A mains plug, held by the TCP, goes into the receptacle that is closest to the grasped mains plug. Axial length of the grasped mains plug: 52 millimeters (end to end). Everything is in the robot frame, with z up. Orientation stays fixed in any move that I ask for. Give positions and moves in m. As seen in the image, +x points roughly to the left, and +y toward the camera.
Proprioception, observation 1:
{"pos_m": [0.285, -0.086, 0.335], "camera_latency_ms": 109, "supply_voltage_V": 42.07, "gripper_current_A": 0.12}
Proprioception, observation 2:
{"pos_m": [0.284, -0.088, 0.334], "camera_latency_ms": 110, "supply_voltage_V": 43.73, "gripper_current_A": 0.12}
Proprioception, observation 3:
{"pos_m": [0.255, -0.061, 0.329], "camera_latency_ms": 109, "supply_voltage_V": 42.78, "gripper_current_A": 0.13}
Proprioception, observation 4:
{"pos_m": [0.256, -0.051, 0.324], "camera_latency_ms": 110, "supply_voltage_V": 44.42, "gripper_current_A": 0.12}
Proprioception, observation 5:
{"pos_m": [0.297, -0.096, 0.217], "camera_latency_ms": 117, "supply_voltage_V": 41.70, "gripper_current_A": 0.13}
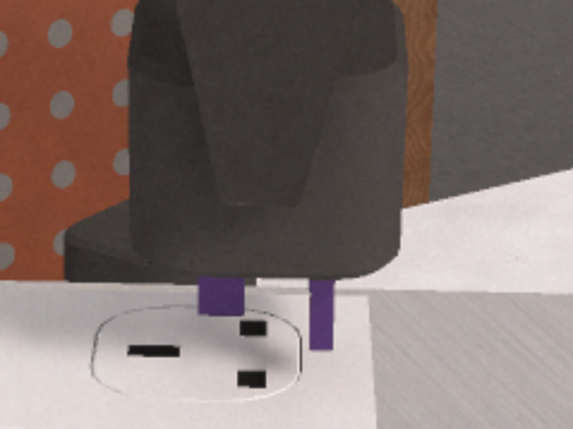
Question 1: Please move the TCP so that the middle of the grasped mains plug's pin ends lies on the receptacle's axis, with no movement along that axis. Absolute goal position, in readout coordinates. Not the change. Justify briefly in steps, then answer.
Now at [0.297, -0.096, 0.217]
Move by [0.012, -0.001, 0.000]
x: 0.297 + 0.012 = 0.309
y: -0.096 - 0.001 = -0.097
z: 0.217 + 0.000 = 0.217
=> [0.309, -0.097, 0.217]

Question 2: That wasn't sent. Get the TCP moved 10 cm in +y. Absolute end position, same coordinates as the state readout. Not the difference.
[0.297, 0.004, 0.217]

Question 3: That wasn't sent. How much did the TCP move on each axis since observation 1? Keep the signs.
[0.012, -0.010, -0.118]
